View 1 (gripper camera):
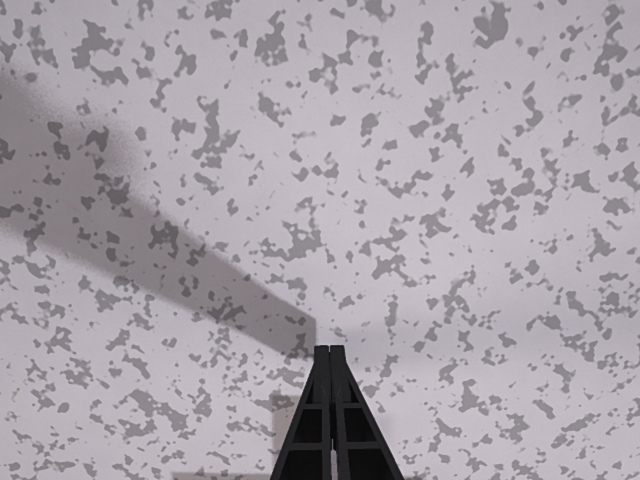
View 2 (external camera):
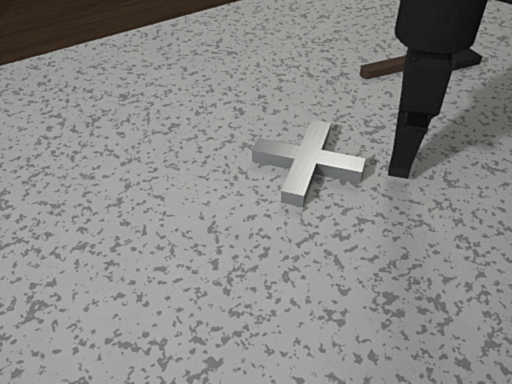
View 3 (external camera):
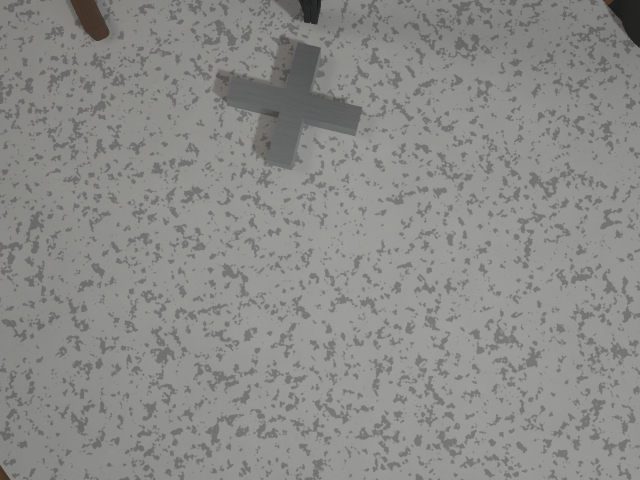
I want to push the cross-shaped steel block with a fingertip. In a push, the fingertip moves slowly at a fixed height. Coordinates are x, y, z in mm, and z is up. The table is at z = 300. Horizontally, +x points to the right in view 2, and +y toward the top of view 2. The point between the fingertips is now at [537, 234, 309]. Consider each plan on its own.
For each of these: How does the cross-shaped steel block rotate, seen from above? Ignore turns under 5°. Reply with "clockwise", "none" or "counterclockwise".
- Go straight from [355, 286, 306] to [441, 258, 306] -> none
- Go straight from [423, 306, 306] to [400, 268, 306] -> counterclockwise
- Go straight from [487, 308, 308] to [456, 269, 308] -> counterclockwise
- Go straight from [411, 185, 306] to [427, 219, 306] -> none
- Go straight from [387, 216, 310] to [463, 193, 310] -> counterclockwise
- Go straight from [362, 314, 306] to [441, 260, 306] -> counterclockwise
